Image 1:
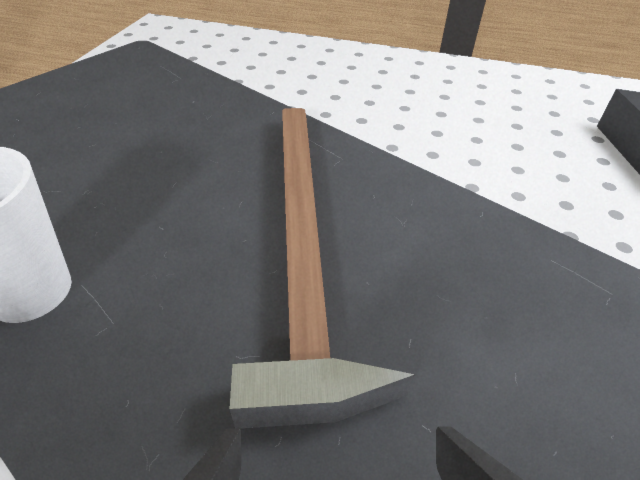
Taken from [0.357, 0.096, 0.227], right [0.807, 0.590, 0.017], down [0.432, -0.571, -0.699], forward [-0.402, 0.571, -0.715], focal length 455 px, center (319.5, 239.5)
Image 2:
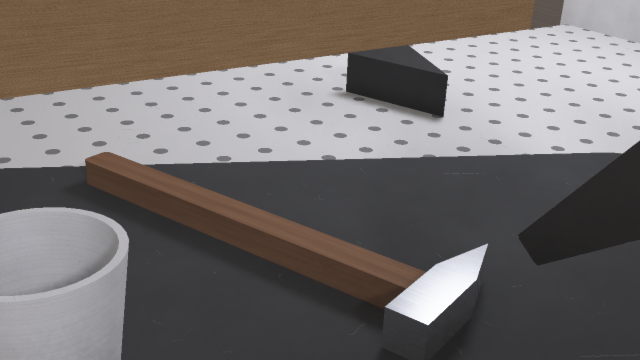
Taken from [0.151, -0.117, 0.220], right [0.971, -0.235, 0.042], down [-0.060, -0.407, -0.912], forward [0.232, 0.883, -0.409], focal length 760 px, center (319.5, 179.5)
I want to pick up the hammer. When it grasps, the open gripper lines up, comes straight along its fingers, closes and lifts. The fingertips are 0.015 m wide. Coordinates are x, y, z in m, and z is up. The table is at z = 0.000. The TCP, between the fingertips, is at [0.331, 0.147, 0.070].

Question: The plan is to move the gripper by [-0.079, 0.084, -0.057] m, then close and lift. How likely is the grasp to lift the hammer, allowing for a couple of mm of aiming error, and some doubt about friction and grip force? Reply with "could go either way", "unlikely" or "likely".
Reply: likely

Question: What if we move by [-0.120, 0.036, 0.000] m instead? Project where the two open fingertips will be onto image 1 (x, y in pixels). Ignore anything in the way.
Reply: [108, 233] and [243, 233]

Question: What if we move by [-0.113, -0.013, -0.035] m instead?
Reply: [52, 351] and [191, 350]

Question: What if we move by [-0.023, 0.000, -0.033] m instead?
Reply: [208, 444] and [368, 442]

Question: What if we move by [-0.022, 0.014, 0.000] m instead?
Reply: [223, 379] and [398, 377]
